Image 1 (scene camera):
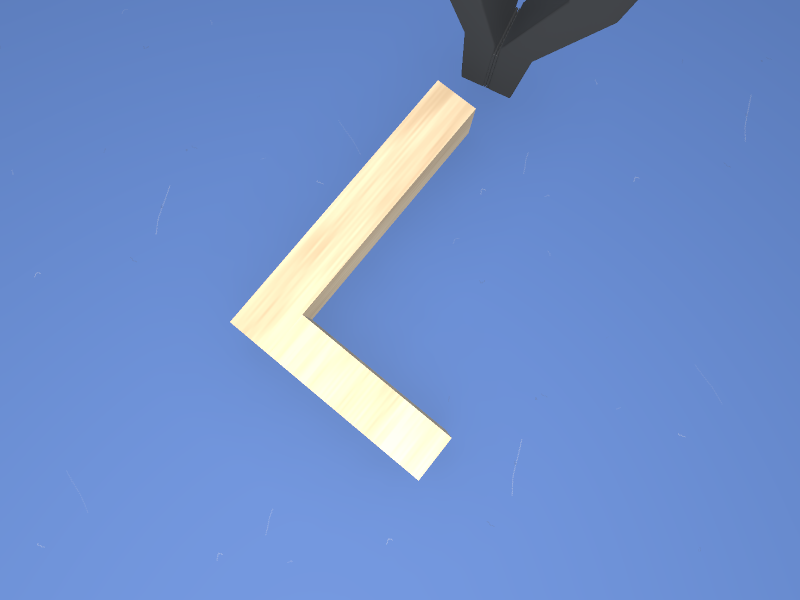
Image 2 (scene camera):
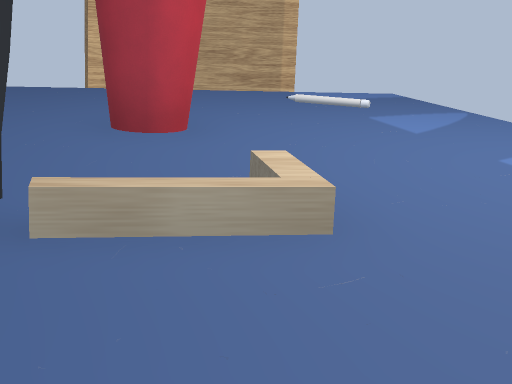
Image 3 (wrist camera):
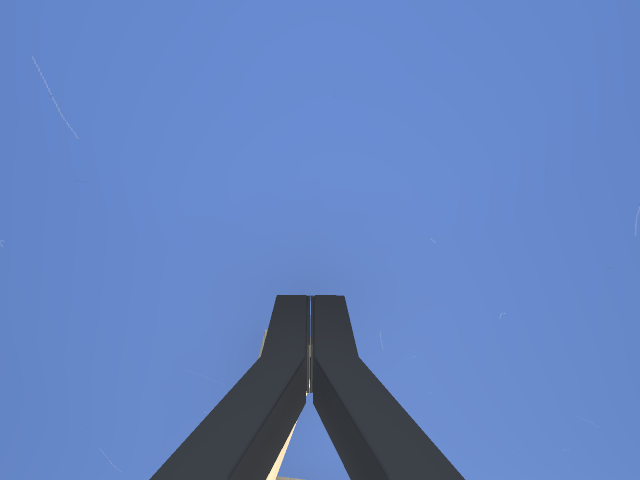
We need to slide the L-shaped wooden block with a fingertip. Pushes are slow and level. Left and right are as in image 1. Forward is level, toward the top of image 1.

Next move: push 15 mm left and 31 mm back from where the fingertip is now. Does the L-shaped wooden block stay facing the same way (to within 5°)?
Yes
